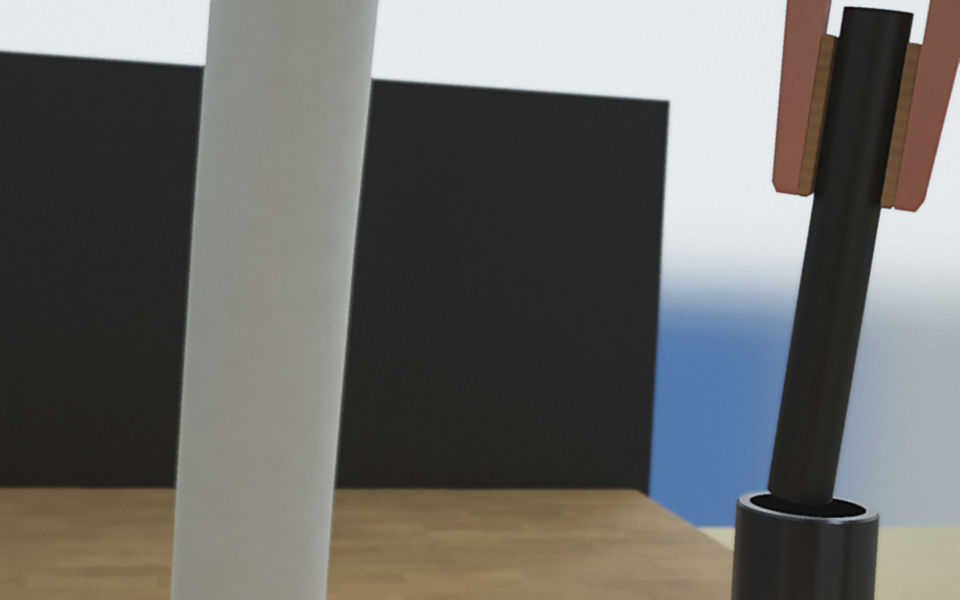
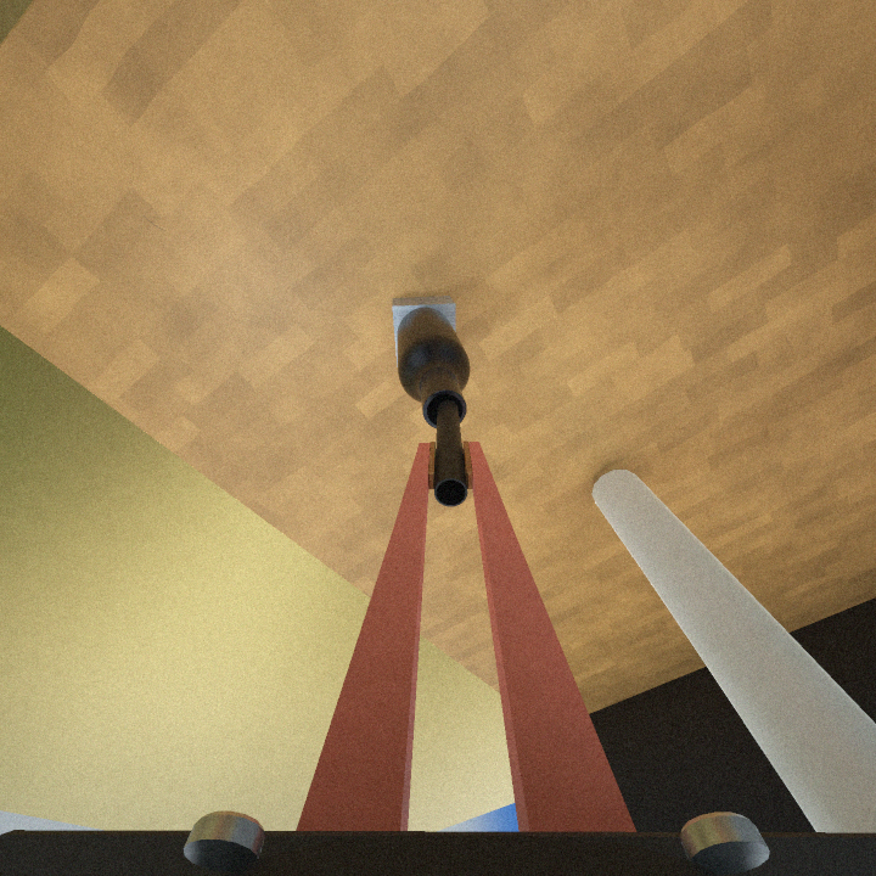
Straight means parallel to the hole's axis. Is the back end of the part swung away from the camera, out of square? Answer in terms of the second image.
No

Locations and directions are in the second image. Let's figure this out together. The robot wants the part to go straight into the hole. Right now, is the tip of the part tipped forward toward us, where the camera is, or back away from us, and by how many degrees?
Back away from us, 8.0 degrees.

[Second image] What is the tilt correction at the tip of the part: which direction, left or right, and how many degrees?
Left, 4.6°

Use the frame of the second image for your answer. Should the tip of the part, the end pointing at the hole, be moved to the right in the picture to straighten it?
No

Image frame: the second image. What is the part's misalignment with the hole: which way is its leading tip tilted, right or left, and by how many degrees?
Right, 4.6 degrees

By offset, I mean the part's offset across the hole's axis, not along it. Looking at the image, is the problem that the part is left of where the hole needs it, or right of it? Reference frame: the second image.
It's right of it.
